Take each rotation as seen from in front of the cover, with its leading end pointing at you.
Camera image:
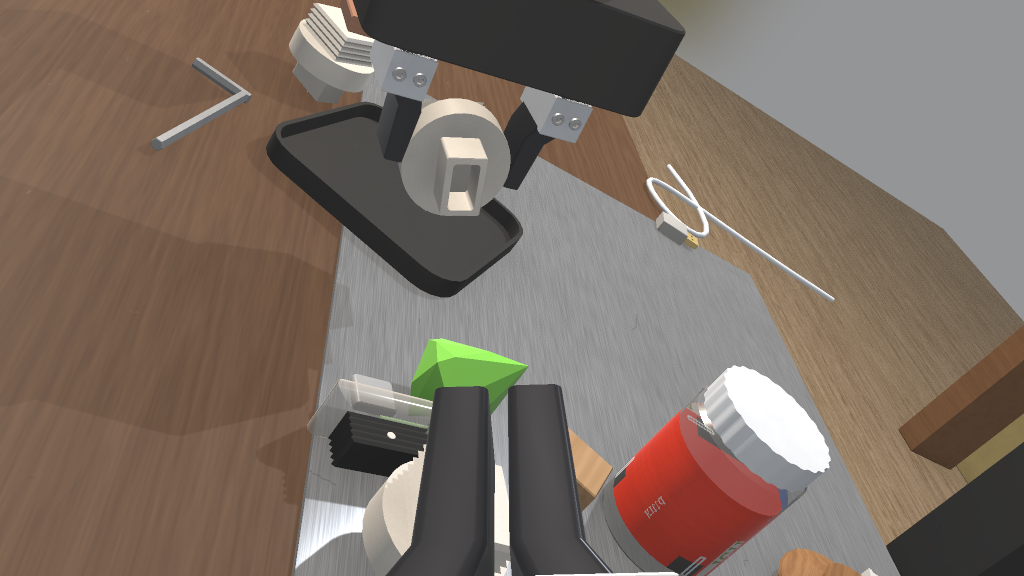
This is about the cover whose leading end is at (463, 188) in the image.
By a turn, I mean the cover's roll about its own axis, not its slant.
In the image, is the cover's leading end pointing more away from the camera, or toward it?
Toward
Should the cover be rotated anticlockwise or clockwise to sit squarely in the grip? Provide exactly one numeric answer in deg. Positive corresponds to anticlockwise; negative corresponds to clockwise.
-14
